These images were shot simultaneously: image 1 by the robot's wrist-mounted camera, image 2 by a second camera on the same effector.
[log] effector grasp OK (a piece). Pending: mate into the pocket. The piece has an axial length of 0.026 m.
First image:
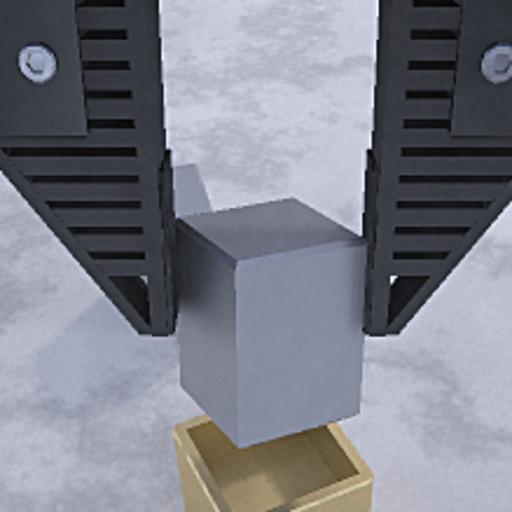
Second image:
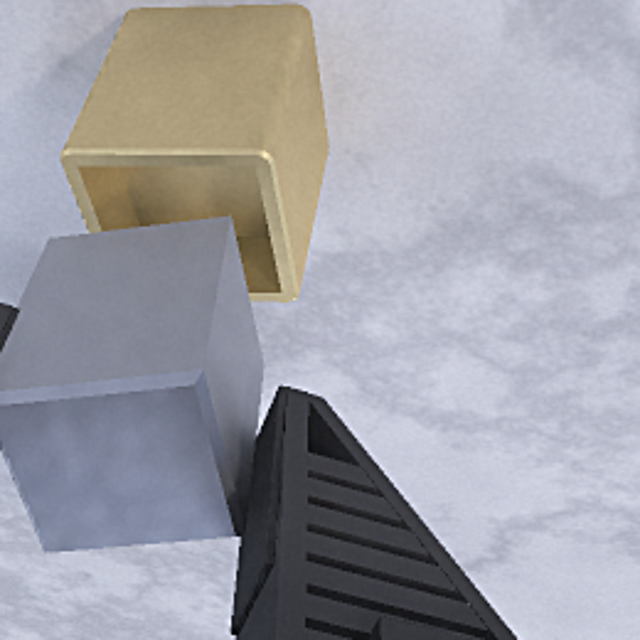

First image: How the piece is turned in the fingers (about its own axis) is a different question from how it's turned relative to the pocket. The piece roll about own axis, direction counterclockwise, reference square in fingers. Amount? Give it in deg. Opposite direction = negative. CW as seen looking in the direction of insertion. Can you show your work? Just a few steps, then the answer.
Across its leading end, its midline runs from (213, 419) to (320, 390)
Square in the fingers, that would run from (207, 404) to (328, 404)
So it's rolled about 28° counterclockwise
Answer: 28
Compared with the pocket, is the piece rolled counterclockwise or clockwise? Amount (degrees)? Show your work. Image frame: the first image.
Across its leading end, its midline runs from (213, 419) to (320, 390)
Matched to the pocket, that would run from (212, 417) to (321, 391)
So it's rolled about 3° counterclockwise
Answer: Counterclockwise, 3 degrees
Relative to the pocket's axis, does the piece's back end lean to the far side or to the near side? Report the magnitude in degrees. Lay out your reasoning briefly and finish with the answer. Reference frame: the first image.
If it were straight, the piece would be seen about 43° from end-on
It's seen about 60° from end-on
Its back end leans 60 - 43 = 17° to the far side, so its leading end points to the near side
Answer: Far side, 17 degrees
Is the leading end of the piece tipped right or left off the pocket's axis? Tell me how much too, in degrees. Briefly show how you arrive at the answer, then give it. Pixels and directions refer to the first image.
Leading end at (268, 404)
20 mm back along its center line: (268, 272)
If it were straight, that would be at (263, 296)
The difference has a component of 5.6 px right
At about 7.77 px/mm, that's 5.6 / 7.77 = 0.7 mm
Its back end leans asin(0.7 / 20) = 2° that way, so its leading end points left
Answer: Left, 2 degrees
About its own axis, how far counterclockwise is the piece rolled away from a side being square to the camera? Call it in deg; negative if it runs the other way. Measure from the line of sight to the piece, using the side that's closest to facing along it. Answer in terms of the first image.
28
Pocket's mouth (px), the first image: (270, 451)
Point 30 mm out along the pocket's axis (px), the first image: (264, 297)
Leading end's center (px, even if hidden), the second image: (161, 299)
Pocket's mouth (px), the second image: (184, 232)
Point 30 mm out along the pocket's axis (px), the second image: (111, 460)
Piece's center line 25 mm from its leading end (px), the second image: (119, 464)
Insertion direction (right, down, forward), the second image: [0.15, -0.75, 0.65]
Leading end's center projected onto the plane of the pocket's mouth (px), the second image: (183, 231)
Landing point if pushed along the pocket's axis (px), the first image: (270, 450)
